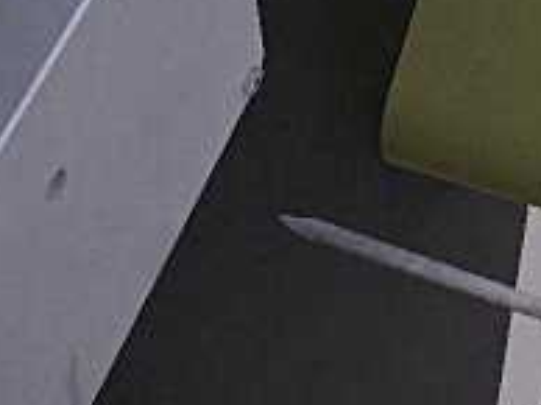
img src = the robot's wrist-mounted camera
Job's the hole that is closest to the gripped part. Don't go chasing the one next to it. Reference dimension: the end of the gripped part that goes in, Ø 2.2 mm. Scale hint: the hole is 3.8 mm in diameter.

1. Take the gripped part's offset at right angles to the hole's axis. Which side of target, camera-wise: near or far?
Near.
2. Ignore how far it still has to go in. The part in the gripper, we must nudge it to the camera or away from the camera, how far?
Away from the camera, 5 mm.
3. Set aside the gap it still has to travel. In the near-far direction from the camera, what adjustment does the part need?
Move it farther from the camera.
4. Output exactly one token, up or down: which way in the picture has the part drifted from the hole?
up
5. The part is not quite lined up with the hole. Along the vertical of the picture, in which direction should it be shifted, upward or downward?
Downward
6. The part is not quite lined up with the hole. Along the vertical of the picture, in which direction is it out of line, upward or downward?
Upward
